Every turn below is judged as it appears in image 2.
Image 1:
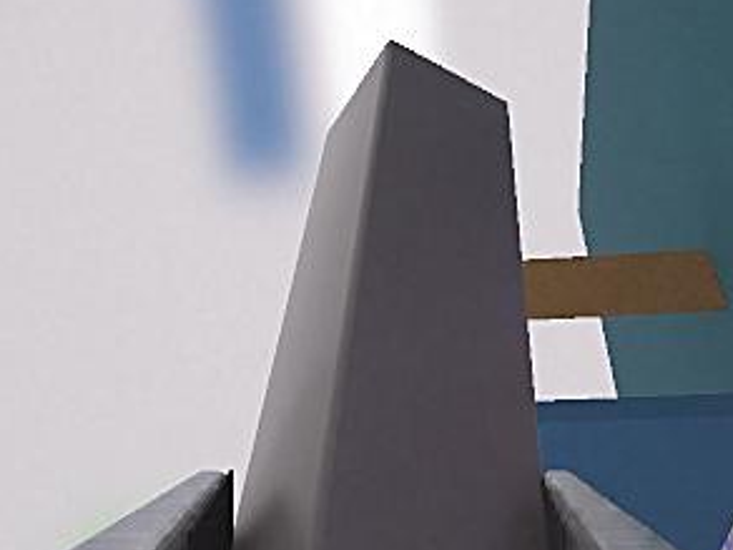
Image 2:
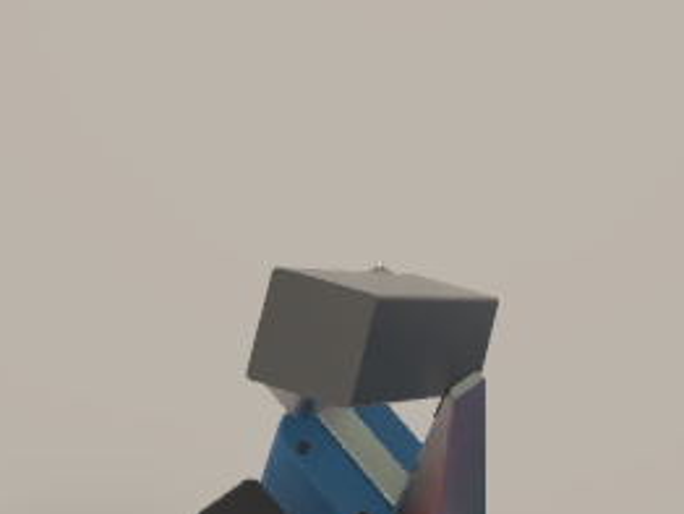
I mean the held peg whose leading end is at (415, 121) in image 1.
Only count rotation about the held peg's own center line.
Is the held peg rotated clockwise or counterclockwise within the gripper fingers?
counterclockwise
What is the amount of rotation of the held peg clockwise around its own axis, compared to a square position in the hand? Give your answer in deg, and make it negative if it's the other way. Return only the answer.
-31
